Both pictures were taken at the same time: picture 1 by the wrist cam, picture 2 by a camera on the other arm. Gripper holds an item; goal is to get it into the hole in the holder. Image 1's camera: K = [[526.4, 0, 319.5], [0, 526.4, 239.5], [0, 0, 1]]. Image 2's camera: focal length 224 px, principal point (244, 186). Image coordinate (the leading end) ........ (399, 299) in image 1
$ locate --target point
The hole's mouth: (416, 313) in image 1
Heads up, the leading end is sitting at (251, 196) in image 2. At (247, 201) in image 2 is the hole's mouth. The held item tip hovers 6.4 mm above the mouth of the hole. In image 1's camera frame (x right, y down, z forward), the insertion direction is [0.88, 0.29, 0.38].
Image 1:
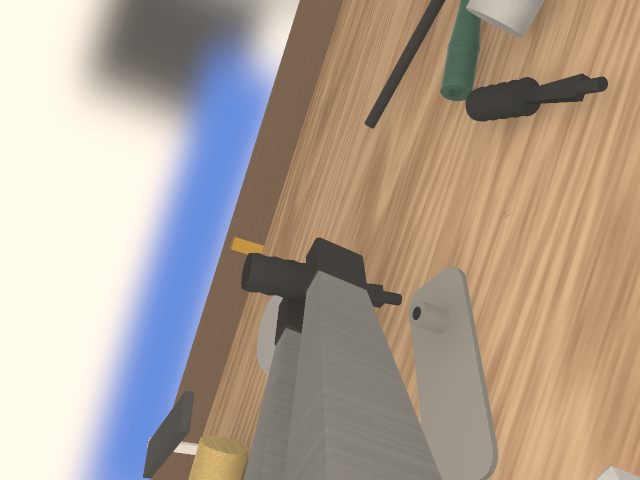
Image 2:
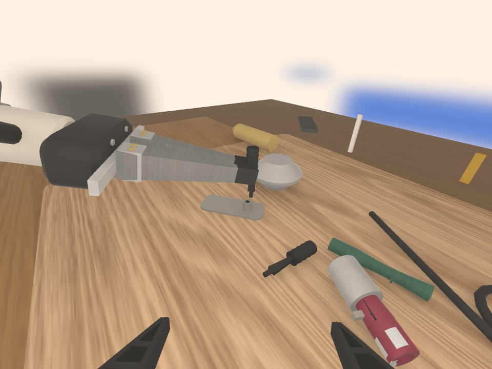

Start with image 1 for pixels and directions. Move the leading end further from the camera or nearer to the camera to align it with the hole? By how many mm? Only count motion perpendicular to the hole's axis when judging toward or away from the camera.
nearer, 2.1 mm

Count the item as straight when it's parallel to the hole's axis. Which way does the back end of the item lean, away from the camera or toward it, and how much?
Away from the camera, 3.7 degrees.

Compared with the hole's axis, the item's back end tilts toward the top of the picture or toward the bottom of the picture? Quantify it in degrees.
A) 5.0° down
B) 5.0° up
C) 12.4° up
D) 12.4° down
A

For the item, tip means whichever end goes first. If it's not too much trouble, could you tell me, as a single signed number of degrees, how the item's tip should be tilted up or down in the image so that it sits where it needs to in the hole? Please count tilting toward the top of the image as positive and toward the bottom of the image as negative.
-5.0°

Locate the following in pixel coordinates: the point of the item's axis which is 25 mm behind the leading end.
(328, 286)

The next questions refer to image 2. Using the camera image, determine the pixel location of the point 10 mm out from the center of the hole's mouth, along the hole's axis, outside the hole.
(247, 193)

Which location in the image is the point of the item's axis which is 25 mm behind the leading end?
(251, 173)

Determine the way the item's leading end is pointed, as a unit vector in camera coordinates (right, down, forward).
[-0.02, 0.91, 0.42]

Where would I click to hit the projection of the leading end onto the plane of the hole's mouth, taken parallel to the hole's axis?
(250, 202)

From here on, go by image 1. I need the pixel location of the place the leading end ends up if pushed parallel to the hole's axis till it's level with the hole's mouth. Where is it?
(415, 304)
